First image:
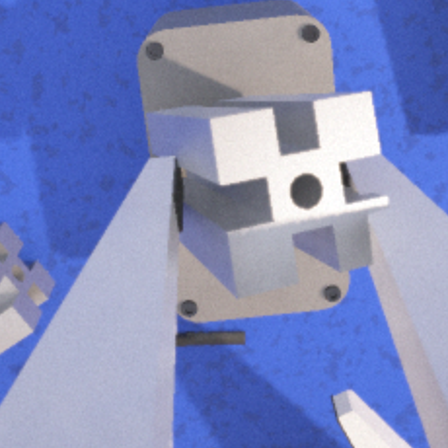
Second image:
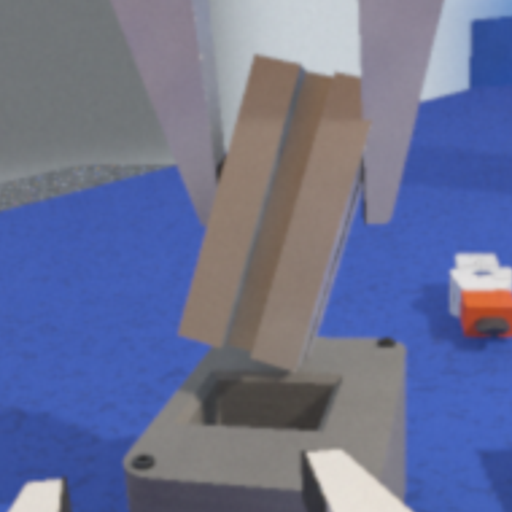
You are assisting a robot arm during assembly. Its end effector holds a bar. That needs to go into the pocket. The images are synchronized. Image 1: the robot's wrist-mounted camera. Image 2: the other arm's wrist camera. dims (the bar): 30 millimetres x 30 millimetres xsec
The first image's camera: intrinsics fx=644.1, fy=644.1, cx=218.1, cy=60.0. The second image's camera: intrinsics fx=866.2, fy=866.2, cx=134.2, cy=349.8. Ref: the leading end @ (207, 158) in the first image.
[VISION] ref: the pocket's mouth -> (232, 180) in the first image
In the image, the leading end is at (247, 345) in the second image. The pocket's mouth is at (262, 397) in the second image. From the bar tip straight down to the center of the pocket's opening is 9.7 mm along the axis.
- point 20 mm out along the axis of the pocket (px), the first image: (234, 209)
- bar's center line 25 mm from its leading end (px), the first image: (234, 166)
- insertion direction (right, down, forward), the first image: [-0.01, -0.20, 0.98]
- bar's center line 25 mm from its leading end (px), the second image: (274, 251)
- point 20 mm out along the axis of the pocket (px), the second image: (257, 321)
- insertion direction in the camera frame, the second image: [0.10, 0.94, 0.33]
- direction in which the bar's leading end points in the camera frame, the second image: [-0.25, 0.95, 0.21]
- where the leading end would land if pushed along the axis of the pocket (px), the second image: (249, 380)
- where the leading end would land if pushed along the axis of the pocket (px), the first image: (208, 146)

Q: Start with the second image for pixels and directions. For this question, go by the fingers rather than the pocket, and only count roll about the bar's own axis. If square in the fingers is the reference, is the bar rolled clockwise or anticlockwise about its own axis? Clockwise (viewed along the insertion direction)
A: anticlockwise

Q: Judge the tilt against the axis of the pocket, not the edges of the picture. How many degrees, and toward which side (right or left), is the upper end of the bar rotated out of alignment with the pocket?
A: 19.3° to the right

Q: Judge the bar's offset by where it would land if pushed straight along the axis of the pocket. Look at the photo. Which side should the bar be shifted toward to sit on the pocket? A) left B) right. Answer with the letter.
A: B

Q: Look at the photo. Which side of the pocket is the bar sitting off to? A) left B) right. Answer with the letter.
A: A

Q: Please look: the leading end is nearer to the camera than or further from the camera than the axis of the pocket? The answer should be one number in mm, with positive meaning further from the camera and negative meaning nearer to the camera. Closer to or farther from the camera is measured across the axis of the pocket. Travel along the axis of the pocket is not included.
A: 12.2

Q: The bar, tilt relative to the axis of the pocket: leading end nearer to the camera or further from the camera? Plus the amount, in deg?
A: 9.0 degrees nearer

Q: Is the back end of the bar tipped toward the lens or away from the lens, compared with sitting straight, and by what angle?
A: Away from the lens, 9.0°

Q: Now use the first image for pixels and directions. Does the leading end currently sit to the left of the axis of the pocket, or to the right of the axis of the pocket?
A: left
